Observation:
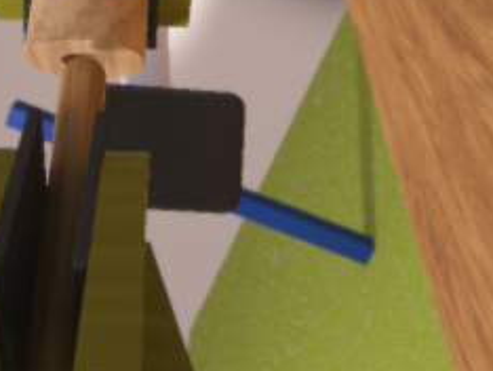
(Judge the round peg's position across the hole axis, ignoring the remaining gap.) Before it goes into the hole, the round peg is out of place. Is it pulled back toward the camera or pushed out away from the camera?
Pulled back
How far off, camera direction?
3.6 mm too close to the camera.
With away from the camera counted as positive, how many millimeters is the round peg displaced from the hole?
-3.6 mm
